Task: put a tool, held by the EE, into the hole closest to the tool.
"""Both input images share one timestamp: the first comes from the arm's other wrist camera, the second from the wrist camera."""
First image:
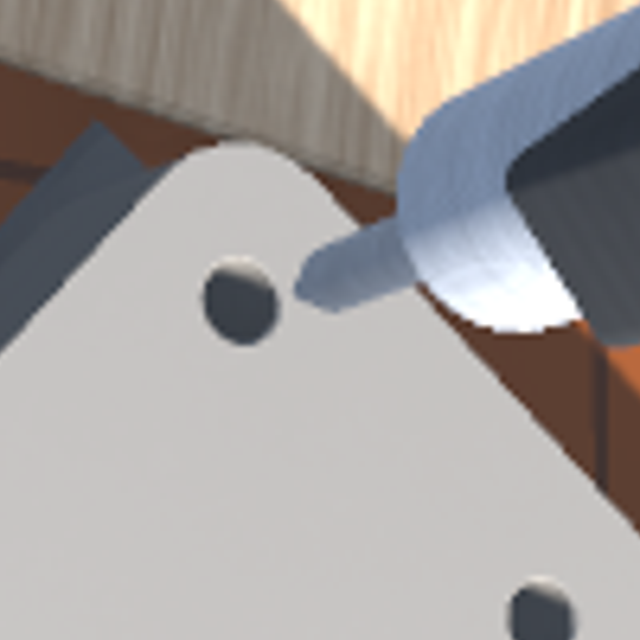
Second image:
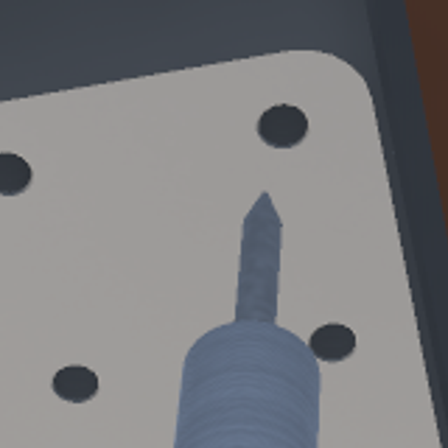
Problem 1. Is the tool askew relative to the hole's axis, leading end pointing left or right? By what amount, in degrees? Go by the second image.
3 degrees right
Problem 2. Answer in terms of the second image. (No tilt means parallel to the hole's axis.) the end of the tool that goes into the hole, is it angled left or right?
right
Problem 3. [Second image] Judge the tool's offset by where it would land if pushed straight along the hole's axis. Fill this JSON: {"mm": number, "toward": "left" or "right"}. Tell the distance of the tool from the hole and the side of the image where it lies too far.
{"mm": 2, "toward": "left"}
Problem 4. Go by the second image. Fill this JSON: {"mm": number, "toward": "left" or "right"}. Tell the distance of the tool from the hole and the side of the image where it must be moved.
{"mm": 2, "toward": "right"}
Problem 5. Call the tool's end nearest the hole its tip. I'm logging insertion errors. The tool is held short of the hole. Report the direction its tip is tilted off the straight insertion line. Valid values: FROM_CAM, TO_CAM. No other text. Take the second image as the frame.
FROM_CAM
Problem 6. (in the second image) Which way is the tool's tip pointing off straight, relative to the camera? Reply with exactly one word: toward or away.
away
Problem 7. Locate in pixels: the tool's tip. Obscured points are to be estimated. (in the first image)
(297, 293)
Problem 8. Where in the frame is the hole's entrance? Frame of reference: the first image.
(241, 300)
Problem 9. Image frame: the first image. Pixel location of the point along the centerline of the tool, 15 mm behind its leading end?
(409, 248)
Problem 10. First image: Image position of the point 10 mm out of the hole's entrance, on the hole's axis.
(320, 278)
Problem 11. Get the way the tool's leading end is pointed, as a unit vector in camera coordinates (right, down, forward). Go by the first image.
[-0.45, 0.00, 0.89]
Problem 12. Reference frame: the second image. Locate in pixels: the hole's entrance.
(283, 126)
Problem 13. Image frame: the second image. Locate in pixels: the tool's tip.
(264, 193)
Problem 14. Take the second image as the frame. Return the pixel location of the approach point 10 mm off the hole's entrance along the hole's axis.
(285, 191)
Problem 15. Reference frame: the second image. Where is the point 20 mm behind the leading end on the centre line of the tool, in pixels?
(254, 328)
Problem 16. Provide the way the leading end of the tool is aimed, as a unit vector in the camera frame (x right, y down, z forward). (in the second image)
[0.05, -0.60, 0.80]
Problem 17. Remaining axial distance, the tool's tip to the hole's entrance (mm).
11 mm
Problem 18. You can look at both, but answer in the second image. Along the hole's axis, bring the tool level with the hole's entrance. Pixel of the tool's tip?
(263, 124)
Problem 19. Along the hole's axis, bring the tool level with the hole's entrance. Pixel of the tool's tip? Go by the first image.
(215, 316)
